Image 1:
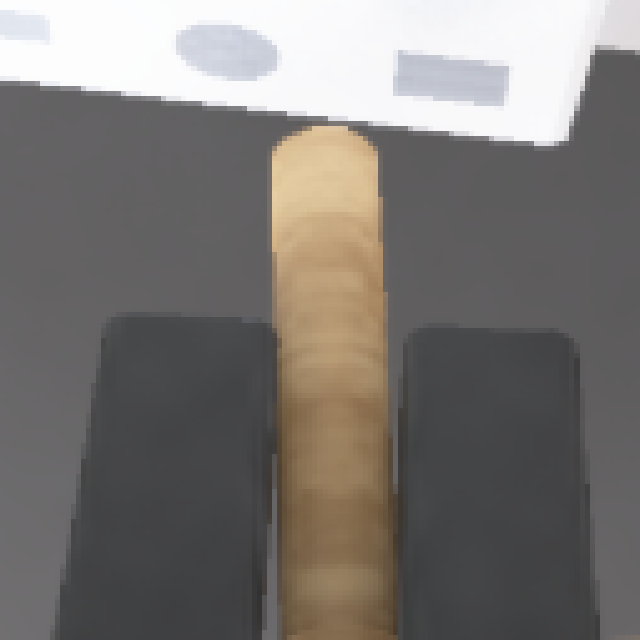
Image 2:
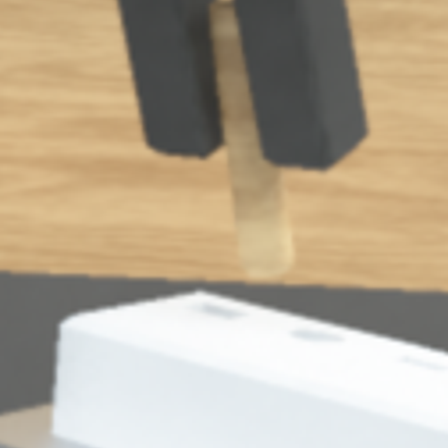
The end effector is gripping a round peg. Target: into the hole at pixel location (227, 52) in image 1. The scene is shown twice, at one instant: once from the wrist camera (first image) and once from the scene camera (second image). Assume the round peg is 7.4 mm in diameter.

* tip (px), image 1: (324, 147)
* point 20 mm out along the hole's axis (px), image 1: (185, 299)
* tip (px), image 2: (268, 272)
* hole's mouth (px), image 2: (316, 336)
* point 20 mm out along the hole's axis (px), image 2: (328, 192)
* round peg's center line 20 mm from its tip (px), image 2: (250, 131)
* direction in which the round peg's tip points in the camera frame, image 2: [0.13, 0.99, 0.04]
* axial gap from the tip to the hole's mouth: 7.4 mm
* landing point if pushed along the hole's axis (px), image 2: (263, 324)
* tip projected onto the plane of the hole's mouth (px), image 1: (336, 59)
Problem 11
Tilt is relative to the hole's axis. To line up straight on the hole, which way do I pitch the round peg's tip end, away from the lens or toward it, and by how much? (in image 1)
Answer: Toward the lens, 9°
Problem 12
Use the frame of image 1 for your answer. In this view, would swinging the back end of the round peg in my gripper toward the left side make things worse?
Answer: No
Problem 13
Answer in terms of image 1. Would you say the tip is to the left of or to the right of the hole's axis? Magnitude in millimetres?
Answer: right, 7.9 mm
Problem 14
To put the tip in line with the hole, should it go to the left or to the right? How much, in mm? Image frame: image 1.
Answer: left, 7.9 mm
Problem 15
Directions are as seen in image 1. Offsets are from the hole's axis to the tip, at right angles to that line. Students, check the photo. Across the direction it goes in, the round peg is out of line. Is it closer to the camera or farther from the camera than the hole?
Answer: Closer
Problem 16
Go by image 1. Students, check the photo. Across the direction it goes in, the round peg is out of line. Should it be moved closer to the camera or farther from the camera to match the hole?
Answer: Farther
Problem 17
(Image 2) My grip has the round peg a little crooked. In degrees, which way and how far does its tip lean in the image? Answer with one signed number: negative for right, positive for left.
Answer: -11°
